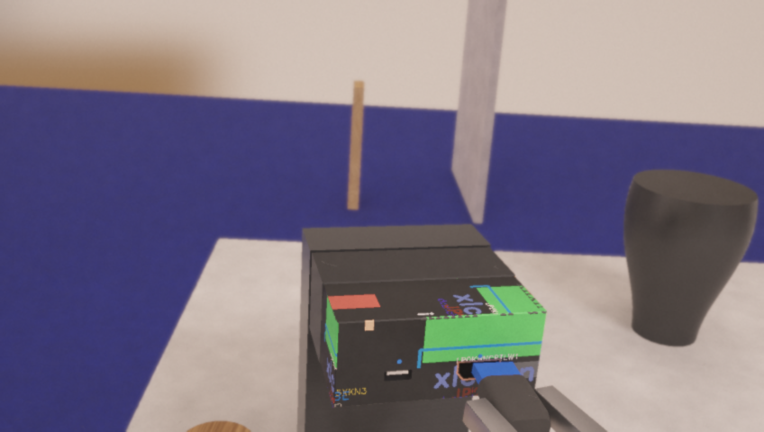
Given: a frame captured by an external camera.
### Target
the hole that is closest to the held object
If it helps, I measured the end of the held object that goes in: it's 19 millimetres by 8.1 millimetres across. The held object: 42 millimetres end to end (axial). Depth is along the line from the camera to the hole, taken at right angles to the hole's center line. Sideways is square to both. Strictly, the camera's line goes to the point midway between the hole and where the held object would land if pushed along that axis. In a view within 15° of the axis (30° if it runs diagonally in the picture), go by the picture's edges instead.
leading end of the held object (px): (491,369)
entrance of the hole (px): (478,369)
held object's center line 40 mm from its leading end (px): (525,426)
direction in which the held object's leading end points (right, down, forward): [-0.22, -0.39, 0.89]
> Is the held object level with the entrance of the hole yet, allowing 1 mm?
yes
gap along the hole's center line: 0.4 mm
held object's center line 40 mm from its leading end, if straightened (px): (526,422)
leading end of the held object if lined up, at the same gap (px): (478,370)
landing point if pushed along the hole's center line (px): (491,369)
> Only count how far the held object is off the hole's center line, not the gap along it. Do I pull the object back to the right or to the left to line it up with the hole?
left
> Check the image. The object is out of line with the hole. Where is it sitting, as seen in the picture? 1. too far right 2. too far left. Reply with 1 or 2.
1
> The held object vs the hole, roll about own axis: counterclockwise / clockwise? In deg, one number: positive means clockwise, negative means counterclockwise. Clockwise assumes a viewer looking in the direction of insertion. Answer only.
2
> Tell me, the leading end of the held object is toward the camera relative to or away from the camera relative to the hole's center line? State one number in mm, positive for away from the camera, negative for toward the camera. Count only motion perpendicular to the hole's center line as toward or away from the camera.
3.8
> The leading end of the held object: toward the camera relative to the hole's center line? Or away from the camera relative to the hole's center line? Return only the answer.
away
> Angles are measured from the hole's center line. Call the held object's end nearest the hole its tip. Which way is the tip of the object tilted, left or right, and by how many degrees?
Right, 2 degrees
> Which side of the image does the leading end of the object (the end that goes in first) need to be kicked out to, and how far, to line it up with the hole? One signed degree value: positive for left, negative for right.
2°
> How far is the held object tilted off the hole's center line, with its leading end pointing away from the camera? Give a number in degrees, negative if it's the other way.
-2
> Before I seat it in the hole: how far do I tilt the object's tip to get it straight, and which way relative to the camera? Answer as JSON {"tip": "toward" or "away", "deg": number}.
{"tip": "away", "deg": 2}
